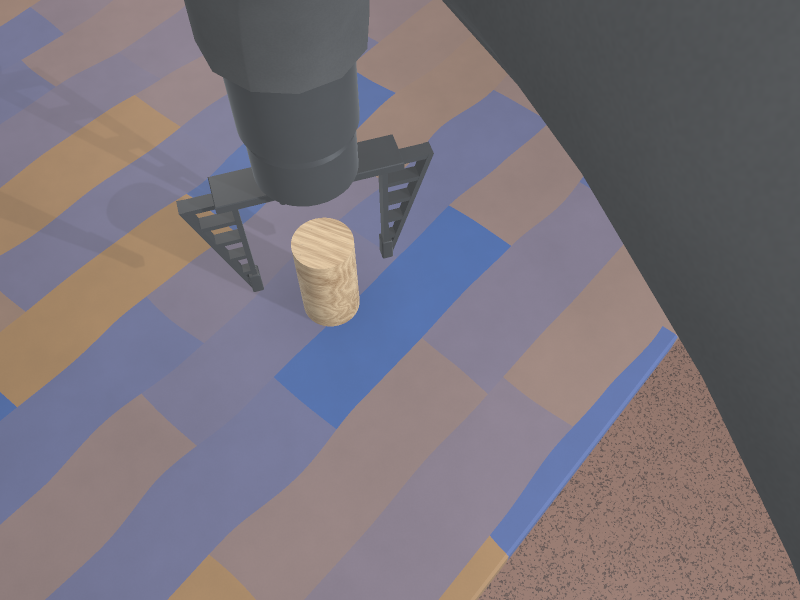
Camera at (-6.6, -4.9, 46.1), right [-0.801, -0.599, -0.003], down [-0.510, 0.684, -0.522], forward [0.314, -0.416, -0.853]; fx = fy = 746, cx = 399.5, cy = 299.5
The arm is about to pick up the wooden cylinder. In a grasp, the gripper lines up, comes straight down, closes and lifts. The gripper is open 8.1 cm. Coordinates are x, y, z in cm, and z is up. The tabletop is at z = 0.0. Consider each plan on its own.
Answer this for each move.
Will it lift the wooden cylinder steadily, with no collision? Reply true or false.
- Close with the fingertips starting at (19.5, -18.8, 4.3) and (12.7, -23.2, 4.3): false
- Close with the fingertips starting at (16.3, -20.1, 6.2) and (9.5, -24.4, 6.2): false
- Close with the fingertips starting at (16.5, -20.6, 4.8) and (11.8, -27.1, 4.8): true
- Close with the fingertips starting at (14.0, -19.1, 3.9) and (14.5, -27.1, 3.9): true
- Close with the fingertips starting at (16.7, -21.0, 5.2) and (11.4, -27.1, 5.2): true
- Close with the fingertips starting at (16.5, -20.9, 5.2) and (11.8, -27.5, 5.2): true
